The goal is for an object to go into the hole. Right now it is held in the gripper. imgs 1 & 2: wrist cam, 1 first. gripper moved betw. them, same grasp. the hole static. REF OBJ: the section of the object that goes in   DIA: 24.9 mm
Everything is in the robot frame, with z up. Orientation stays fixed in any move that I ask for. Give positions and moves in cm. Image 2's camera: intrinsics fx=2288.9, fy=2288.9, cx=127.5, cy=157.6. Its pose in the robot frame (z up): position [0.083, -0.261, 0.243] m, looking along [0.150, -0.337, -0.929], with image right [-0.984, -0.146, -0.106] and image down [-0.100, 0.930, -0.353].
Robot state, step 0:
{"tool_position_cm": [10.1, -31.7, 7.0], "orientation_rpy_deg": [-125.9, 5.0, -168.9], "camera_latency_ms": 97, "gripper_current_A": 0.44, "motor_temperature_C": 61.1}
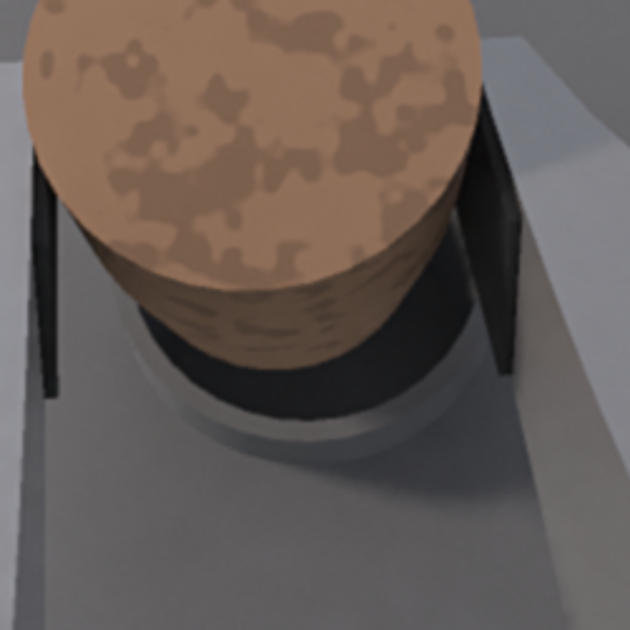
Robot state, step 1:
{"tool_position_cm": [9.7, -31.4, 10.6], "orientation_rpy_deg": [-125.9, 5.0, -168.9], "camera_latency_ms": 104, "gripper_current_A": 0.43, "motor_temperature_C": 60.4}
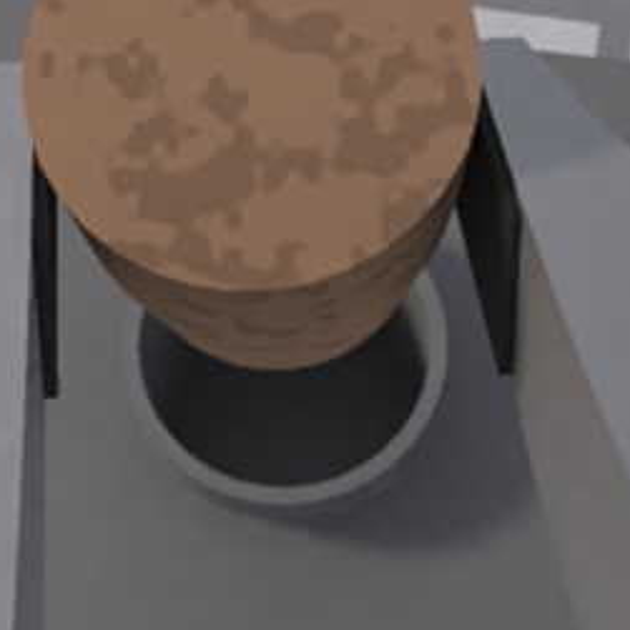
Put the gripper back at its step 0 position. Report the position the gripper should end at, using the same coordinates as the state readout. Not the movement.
[10.1, -31.7, 7.0]
